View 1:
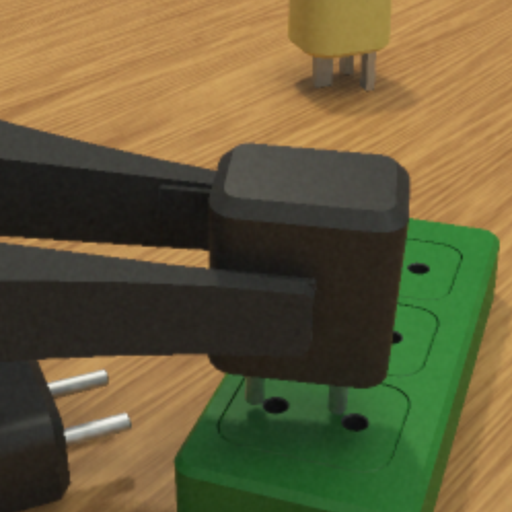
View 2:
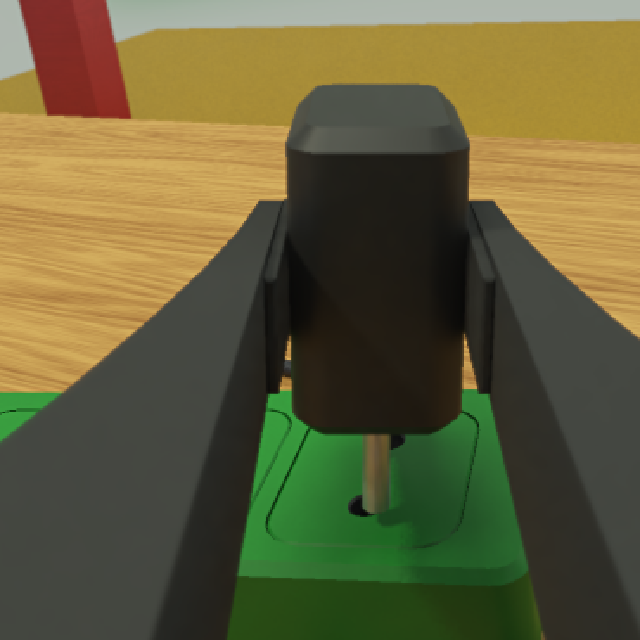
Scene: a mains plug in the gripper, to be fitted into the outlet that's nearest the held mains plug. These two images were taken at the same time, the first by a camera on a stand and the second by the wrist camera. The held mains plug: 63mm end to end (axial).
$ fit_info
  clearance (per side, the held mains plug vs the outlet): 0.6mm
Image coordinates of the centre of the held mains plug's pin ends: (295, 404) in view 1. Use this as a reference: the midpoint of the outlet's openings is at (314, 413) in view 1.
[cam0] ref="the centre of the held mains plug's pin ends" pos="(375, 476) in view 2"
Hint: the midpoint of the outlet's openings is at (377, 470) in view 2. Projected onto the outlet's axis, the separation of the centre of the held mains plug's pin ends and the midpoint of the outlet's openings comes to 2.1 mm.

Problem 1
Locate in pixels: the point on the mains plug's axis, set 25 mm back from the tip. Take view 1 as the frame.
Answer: (301, 322)
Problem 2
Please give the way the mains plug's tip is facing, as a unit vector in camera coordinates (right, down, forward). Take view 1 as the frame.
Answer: [-0.02, 0.81, 0.58]
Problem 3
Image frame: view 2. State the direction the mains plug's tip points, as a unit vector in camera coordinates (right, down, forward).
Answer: [0.00, 0.95, 0.30]
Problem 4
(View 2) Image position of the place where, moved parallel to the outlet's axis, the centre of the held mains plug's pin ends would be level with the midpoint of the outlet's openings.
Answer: (376, 486)
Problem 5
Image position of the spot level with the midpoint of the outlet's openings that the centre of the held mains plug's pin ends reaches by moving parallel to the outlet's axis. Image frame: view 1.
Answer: (295, 411)
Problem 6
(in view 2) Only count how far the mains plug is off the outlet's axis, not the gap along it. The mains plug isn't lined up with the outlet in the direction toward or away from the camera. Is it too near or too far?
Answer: Too near
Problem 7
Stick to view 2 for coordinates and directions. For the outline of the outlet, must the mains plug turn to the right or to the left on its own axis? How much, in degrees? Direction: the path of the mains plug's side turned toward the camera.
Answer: 12.3° left
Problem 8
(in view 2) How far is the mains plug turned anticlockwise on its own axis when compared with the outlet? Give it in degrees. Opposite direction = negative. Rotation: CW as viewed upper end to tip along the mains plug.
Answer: 12.3
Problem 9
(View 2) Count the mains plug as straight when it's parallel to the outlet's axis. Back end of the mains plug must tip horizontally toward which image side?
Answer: Left
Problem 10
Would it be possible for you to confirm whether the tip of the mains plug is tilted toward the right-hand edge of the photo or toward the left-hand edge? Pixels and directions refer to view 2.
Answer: It is tilted toward the left-hand edge.
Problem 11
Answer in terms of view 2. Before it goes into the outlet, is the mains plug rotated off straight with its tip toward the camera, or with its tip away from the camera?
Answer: It's rotated with its tip toward the camera.
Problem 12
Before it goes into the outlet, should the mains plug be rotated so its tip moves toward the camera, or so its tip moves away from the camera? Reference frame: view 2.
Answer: It should be rotated so its tip moves away from the camera.
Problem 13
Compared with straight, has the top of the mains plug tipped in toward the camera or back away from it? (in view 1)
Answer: It has tipped 7.7 degrees in toward the camera.
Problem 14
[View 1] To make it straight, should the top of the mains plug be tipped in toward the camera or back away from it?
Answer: It should be tipped 7.7 degrees back away from the camera.
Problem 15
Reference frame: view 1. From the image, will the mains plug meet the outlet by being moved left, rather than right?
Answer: No
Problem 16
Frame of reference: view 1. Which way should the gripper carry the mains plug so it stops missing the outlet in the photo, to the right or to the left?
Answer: It should carry it to the right.
